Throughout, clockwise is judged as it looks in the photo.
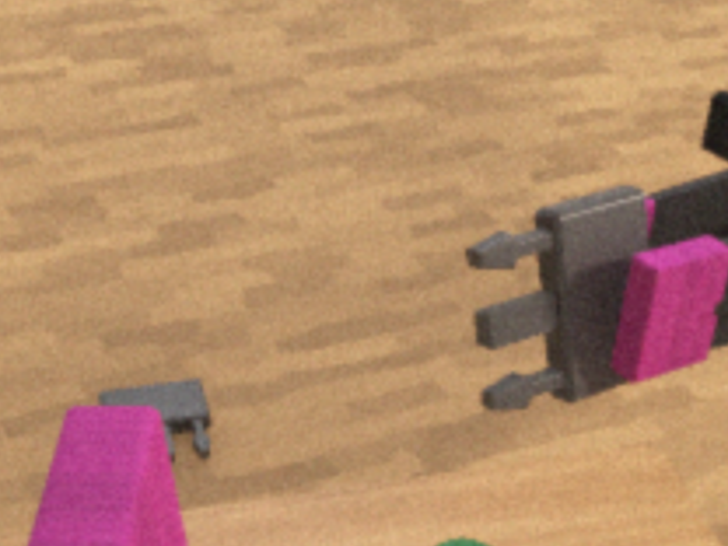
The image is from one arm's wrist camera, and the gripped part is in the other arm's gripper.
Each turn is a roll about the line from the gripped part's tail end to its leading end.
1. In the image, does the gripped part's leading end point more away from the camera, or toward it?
toward
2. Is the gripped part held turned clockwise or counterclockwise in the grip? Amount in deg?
18.0 deg counterclockwise
